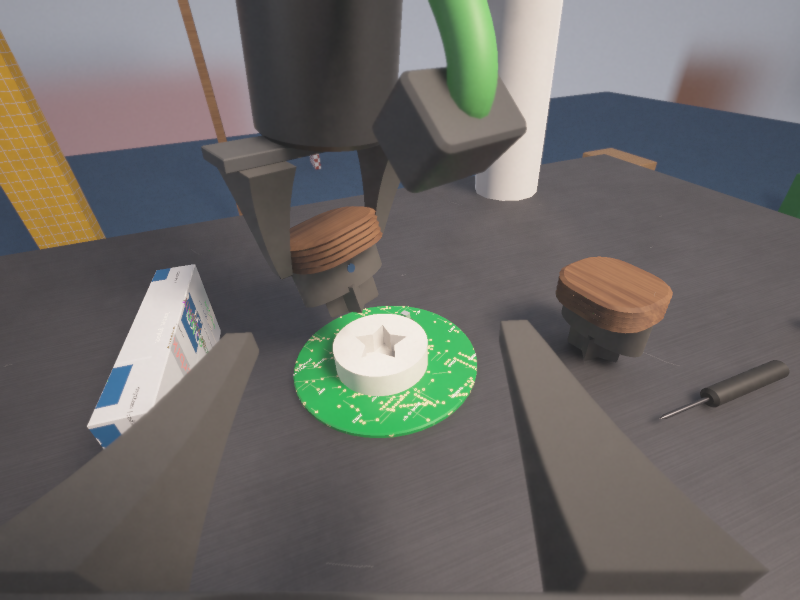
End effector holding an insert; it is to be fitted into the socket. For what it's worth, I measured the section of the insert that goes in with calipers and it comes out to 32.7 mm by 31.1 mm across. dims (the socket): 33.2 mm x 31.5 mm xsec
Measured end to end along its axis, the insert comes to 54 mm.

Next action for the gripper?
Tilt the insert's upper end 12° right and 8° to the near side, pivoting on its lower end. Turn it 6° counterclockwise, as seen from its upper end. Move the insert 14.0 mm right and 15.7 mm to the near side. Then push it straight in.
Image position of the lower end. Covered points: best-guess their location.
[353, 303]
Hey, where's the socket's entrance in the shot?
[380, 342]
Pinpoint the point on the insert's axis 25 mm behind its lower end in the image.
[339, 269]
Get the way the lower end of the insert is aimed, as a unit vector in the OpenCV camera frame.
[0.26, 0.85, 0.46]
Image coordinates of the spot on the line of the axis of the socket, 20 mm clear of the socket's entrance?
[377, 316]
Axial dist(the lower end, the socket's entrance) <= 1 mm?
no
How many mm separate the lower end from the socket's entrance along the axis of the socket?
20.5 mm
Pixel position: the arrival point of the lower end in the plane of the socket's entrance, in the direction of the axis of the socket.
[356, 329]
